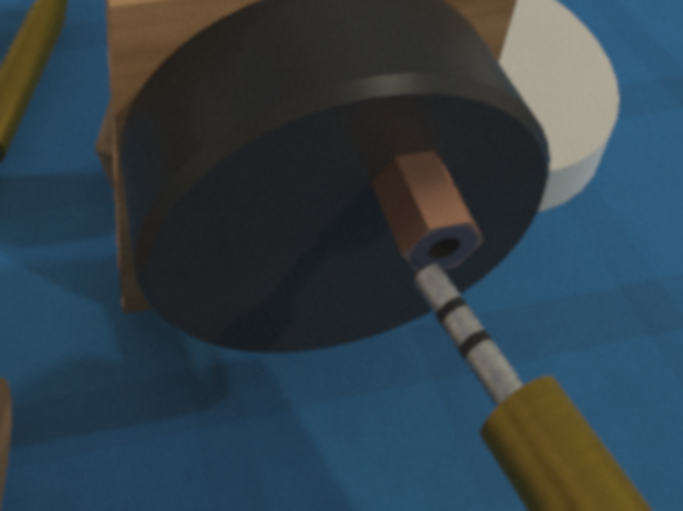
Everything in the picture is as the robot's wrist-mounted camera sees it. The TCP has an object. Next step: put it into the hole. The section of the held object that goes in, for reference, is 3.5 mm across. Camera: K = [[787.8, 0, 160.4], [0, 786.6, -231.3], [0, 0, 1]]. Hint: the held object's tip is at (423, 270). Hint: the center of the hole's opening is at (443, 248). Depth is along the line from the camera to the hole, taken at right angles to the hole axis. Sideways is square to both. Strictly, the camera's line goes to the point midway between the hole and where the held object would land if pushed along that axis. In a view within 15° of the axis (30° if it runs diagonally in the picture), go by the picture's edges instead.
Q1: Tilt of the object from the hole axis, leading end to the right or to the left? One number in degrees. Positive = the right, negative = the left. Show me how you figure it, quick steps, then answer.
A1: Leading end at (423, 270)
20 mm back along its center line: (567, 480)
If it were straight, that would be at (525, 498)
The difference has a component of 46.0 px to the right
At about 11.15 px/mm, that's 46.0 / 11.15 = 4.1 mm
Its back end leans asin(4.1 / 20) = 12° that way, so its leading end points to the left
Answer: -12
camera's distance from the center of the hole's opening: 10.9 cm
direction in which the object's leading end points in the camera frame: [-0.38, -0.42, 0.82]
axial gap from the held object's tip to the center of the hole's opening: 1.6 mm
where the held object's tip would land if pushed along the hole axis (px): (417, 256)
